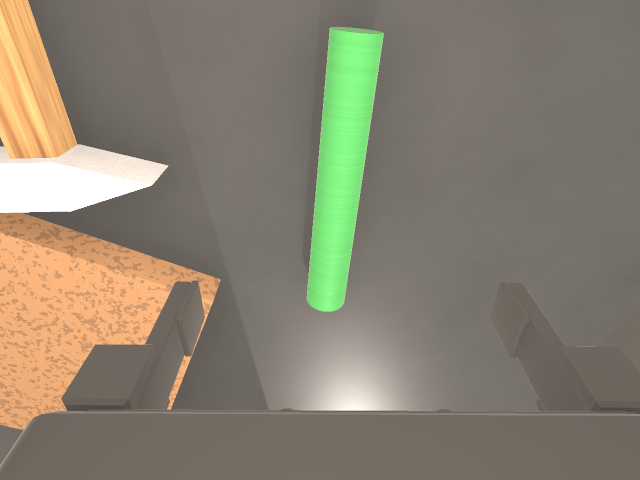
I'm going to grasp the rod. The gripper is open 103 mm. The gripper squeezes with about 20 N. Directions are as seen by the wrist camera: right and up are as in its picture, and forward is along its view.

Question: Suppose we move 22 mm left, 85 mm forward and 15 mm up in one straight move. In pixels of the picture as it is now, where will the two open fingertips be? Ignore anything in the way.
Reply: (206, 250) and (391, 251)

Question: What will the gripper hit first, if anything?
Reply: Nothing
